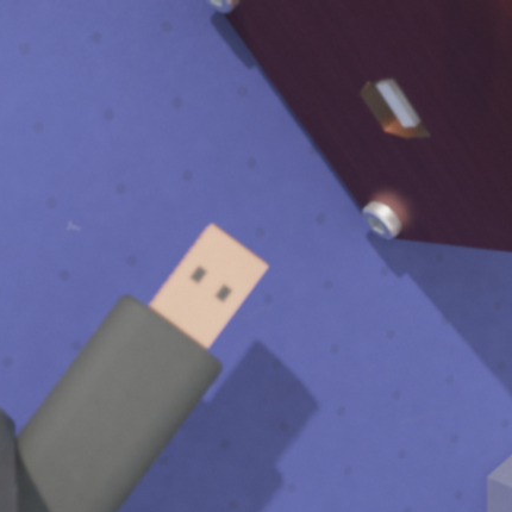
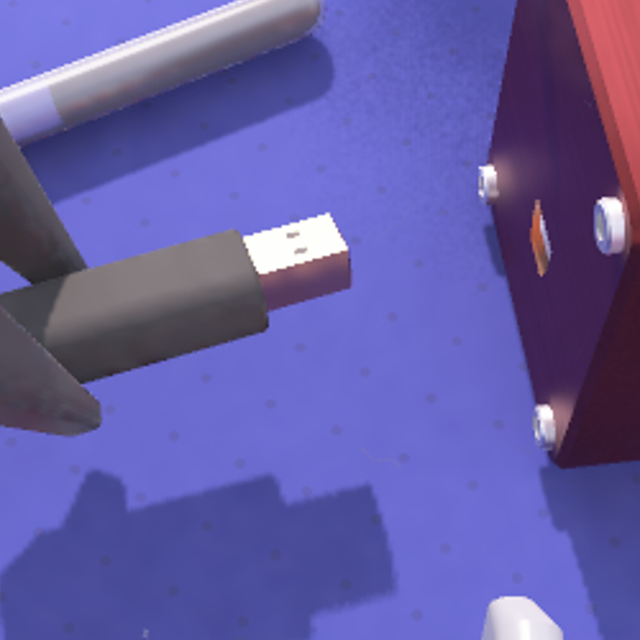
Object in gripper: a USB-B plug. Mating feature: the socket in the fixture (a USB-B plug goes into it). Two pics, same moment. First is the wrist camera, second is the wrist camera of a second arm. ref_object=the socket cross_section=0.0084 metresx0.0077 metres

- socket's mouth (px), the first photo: (391, 110)
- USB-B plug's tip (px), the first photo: (235, 246)
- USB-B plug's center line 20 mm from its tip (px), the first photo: (133, 384)
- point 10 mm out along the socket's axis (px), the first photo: (333, 166)
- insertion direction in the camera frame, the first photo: [0.72, -0.69, 0.09]
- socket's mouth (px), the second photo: (539, 241)
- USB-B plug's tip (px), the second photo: (342, 253)
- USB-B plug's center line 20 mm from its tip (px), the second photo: (192, 295)
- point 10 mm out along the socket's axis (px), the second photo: (463, 249)
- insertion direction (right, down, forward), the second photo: [0.99, -0.11, 0.06]
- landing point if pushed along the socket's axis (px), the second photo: (537, 232)
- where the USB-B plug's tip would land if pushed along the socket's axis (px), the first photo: (384, 100)

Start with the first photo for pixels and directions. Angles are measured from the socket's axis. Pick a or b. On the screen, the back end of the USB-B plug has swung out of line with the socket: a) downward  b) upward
a

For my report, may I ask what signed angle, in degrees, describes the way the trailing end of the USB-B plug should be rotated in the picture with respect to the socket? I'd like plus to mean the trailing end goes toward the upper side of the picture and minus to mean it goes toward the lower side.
+9.1°

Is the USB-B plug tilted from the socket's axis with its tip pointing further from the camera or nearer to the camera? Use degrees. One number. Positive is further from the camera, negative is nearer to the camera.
-5.5

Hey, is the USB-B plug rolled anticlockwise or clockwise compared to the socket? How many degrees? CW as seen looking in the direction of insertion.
19.1° anticlockwise

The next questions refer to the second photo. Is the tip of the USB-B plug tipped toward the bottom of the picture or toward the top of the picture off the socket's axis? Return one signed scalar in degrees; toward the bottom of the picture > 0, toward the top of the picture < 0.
-9.7

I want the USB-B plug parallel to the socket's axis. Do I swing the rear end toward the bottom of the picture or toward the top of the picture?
up
